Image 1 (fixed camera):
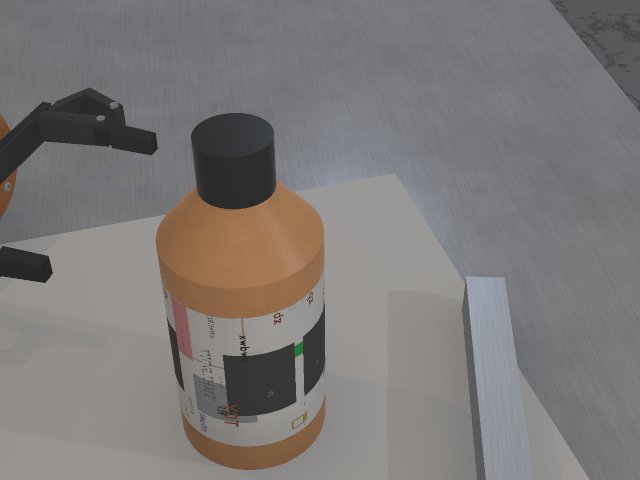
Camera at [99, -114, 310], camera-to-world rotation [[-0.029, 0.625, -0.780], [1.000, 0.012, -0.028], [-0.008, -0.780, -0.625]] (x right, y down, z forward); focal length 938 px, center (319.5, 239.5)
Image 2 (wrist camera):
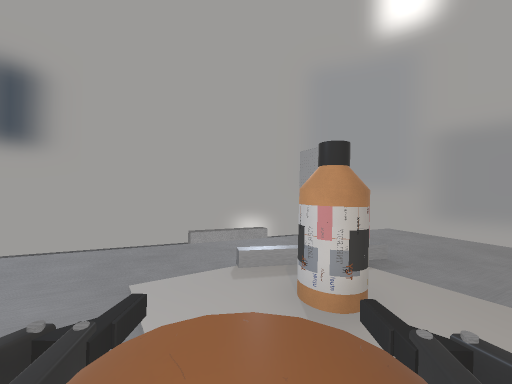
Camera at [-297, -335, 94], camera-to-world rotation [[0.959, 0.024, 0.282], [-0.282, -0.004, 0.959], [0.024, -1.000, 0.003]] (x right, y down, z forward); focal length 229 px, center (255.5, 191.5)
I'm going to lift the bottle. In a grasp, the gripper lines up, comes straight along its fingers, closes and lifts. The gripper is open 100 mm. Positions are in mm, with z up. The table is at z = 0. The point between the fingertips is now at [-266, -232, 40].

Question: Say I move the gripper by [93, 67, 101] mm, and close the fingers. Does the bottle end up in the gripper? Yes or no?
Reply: No
